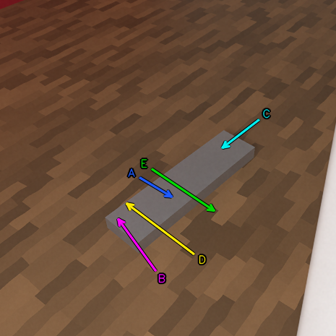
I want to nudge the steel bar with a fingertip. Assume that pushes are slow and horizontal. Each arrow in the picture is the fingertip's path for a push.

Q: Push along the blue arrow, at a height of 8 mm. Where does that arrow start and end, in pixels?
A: From [140, 177] to [171, 196]

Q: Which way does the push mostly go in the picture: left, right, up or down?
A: right

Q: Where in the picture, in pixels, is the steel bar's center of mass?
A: [186, 184]

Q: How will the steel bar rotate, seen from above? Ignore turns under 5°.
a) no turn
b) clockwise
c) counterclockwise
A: c
